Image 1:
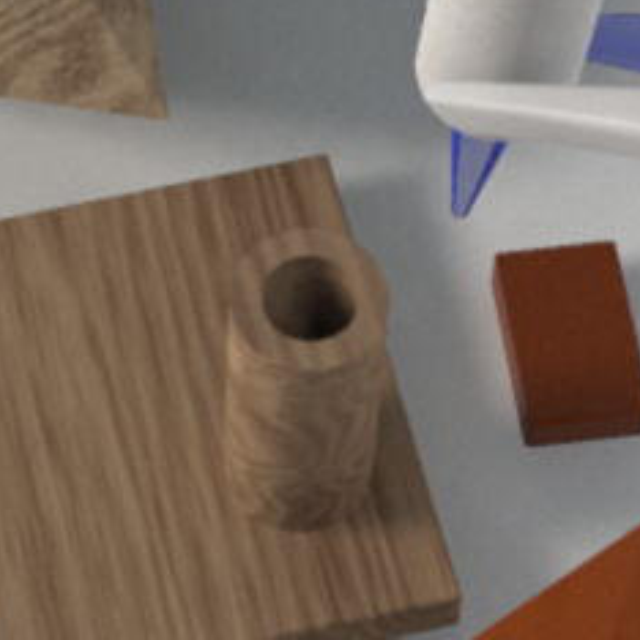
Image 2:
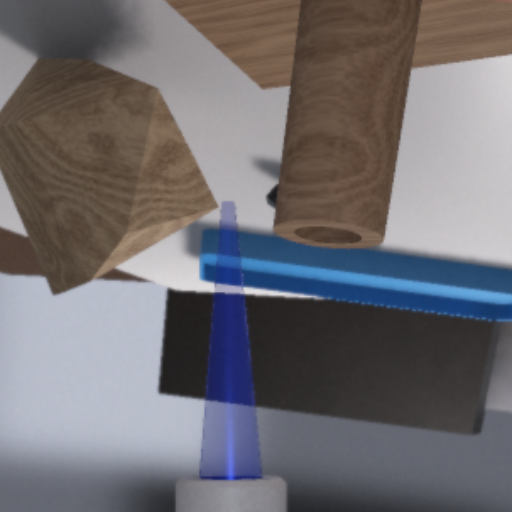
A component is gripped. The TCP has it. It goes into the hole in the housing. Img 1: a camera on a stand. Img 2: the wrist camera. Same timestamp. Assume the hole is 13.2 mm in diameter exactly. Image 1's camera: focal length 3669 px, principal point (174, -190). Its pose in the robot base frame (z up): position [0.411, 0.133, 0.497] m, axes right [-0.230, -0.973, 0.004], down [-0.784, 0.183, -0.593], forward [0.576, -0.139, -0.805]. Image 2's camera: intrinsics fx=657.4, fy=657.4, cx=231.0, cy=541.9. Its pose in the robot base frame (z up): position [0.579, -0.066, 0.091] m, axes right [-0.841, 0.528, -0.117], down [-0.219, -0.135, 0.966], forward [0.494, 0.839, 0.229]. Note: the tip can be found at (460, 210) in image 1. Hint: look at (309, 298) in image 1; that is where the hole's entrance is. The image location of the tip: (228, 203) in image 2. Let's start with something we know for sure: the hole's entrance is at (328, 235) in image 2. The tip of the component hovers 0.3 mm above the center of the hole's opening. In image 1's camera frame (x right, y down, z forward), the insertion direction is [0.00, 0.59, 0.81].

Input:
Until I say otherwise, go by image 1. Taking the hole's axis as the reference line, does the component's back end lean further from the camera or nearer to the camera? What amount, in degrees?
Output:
nearer, 8 deg
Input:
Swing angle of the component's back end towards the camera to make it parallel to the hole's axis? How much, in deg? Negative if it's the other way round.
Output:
-8
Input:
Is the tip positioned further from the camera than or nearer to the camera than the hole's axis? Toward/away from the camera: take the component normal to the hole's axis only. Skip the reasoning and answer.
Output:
further
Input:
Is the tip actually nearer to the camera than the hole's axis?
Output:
no
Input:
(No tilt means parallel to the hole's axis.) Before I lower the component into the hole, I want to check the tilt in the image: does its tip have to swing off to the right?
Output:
Yes
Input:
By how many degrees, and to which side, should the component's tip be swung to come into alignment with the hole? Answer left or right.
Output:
2 degrees, right
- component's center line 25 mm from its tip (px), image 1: (478, 139)
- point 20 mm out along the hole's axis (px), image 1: (314, 224)
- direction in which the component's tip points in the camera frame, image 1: [-0.03, 0.47, 0.88]
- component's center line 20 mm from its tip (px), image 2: (229, 324)
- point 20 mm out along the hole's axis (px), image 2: (313, 341)
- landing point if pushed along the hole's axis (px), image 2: (228, 201)
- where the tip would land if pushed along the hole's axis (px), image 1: (459, 211)
